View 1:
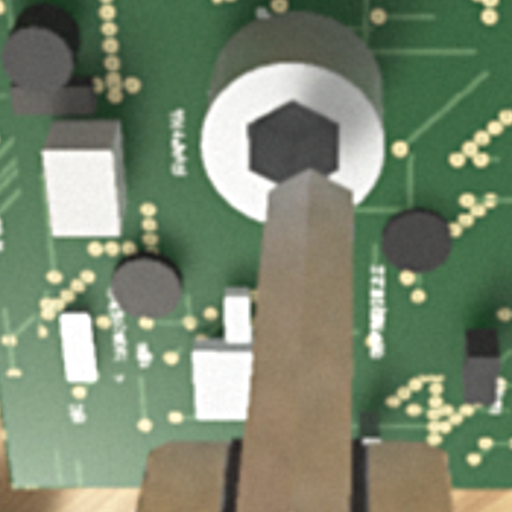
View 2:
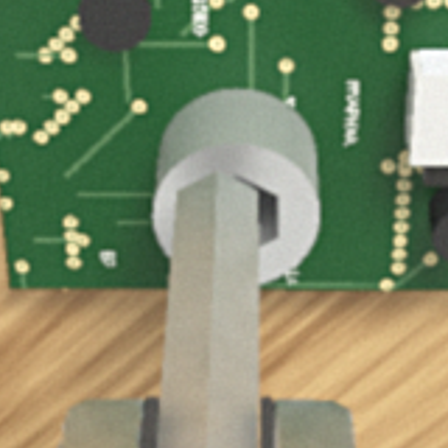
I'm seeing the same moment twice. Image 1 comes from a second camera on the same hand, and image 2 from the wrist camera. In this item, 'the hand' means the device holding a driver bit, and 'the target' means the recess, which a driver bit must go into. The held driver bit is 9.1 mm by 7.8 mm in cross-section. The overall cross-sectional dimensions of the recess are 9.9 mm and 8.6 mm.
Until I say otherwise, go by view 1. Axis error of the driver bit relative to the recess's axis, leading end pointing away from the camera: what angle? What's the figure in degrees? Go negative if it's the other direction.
-1

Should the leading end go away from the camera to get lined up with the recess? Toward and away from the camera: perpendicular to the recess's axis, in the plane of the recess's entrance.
No

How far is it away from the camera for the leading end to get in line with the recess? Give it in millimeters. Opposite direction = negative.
-3.7
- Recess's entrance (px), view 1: (293, 147)
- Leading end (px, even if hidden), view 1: (310, 208)
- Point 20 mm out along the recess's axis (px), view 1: (285, 259)
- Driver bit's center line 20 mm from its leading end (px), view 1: (304, 331)
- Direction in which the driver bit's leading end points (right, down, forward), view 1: [0.03, -0.60, 0.80]
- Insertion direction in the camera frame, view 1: [0.02, -0.59, 0.80]
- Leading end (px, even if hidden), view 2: (217, 208)
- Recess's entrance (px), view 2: (236, 217)
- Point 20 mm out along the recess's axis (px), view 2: (233, 331)
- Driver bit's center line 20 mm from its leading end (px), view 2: (213, 324)
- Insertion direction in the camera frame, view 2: [0.02, -0.59, 0.80]
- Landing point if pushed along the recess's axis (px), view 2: (218, 184)
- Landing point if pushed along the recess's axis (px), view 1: (311, 184)

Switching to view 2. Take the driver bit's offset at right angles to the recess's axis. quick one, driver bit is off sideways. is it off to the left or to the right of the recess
to the left
